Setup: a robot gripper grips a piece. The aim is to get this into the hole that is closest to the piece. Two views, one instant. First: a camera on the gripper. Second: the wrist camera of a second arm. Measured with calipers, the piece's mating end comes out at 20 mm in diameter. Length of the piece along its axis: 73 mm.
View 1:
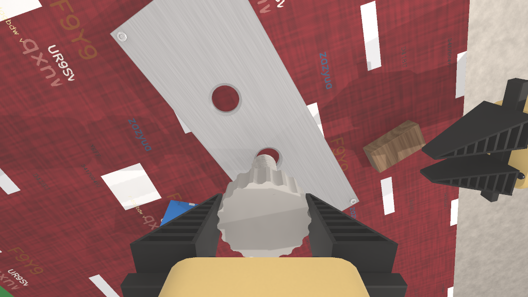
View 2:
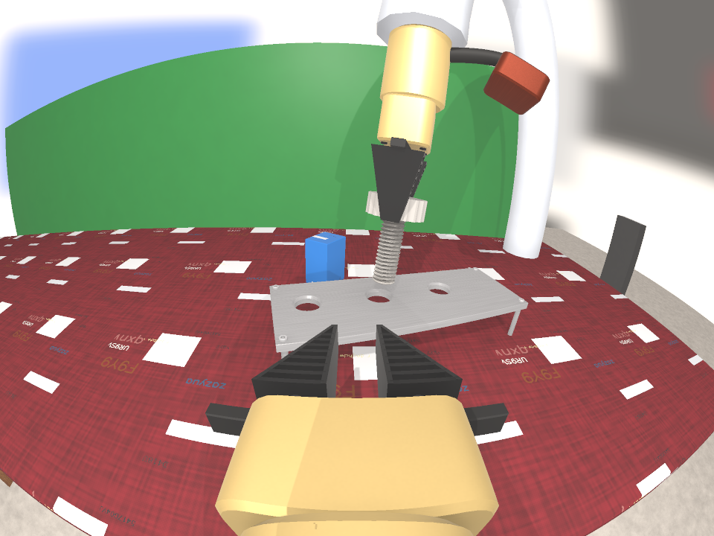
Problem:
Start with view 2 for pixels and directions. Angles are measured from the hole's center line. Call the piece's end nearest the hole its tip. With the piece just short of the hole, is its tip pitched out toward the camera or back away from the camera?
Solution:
Out toward the camera
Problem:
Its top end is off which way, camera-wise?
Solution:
Away from the camera.
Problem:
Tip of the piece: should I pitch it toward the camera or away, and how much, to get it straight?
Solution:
Away, 6°
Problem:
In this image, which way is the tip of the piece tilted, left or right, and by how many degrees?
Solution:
Left, 4 degrees
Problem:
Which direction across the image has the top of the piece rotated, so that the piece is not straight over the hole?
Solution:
Right
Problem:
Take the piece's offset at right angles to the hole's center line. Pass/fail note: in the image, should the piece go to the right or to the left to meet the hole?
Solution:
To the left
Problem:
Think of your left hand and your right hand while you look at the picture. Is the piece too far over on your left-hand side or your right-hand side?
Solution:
It's too far over on the right-hand side.
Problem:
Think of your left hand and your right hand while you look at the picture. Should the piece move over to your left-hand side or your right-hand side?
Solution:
It should move over to the left-hand side.
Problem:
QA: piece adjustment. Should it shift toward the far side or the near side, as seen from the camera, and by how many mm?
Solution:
Near side, 5 mm
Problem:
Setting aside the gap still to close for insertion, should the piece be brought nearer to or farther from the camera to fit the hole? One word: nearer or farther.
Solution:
nearer
